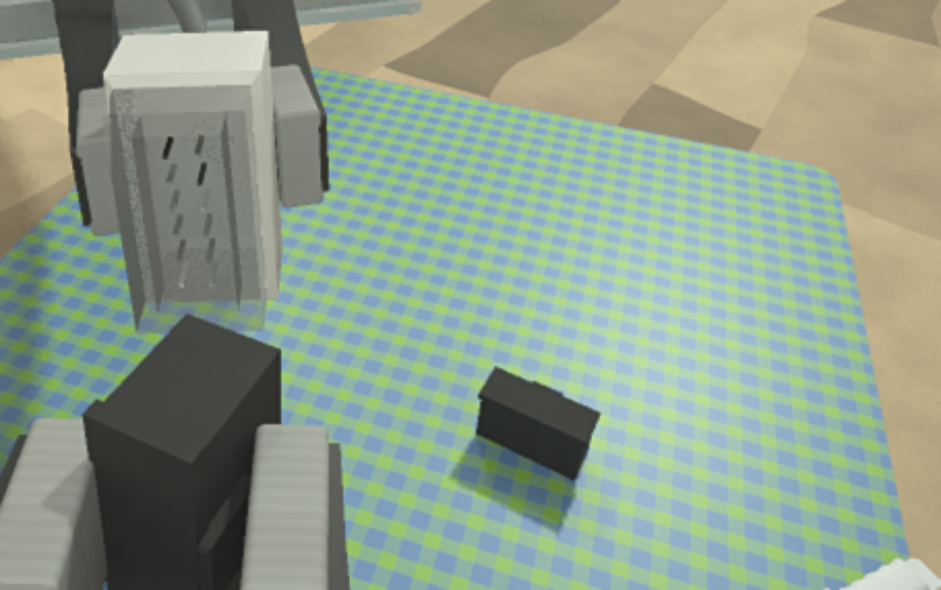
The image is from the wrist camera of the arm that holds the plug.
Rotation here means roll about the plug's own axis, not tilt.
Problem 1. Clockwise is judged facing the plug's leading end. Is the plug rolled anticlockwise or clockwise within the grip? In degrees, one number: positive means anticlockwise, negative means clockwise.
-1
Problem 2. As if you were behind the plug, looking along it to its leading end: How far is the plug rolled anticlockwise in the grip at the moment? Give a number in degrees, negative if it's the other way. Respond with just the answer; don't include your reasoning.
+1
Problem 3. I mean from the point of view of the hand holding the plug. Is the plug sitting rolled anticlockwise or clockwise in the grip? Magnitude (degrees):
Anticlockwise, 1°
